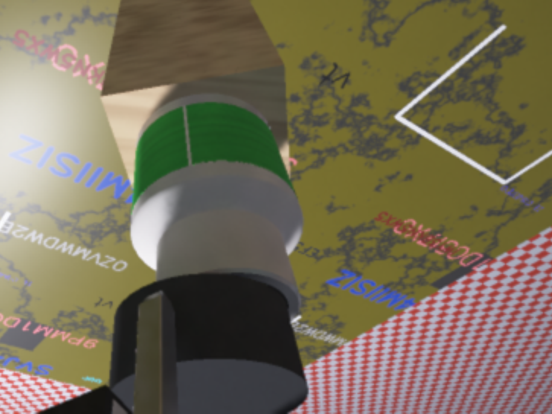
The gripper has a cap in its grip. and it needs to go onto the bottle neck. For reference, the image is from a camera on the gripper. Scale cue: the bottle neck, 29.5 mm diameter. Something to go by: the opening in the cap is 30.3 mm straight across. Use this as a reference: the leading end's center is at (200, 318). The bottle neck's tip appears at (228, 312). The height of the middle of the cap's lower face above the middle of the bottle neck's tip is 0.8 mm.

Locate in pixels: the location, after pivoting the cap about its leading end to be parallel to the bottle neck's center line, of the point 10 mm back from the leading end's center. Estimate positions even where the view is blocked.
(206, 380)
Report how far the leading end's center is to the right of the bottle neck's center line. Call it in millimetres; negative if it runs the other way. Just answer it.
-5.7
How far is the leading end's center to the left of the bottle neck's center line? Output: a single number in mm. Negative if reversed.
5.7
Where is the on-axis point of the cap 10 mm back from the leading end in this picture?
(206, 381)
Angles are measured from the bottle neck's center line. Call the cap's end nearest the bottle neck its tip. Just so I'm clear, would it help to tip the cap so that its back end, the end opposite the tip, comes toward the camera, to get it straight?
Yes
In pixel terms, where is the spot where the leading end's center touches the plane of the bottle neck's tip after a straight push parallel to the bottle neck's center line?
(200, 313)
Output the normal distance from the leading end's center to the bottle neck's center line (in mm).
5.8 mm
